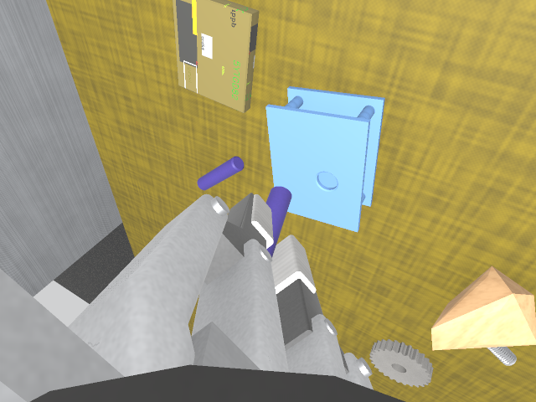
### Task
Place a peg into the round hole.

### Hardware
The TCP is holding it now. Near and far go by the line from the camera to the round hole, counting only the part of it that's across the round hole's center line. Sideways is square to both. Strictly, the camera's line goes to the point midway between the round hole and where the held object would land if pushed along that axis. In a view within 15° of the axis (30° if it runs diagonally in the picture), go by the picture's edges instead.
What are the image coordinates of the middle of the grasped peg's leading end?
(281, 192)
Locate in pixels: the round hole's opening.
(326, 181)
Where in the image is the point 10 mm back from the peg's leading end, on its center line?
(275, 210)
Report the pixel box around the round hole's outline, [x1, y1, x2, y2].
[316, 172, 336, 190]
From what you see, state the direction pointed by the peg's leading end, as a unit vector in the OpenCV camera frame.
[0.28, -0.72, 0.64]
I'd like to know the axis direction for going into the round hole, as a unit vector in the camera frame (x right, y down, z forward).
[0.49, -0.59, 0.64]
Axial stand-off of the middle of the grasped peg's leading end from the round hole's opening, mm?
21 mm
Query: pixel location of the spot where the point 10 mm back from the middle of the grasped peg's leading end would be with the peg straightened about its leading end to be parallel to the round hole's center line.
(269, 207)
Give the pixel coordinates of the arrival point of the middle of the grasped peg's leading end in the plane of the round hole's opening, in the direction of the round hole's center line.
(303, 165)
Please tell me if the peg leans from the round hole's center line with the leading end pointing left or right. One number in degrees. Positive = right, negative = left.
-14
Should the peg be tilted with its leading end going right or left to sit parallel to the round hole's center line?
right
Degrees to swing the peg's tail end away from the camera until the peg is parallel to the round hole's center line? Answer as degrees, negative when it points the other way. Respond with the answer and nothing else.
0
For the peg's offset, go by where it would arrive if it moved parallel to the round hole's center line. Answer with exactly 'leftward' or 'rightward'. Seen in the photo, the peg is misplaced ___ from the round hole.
leftward
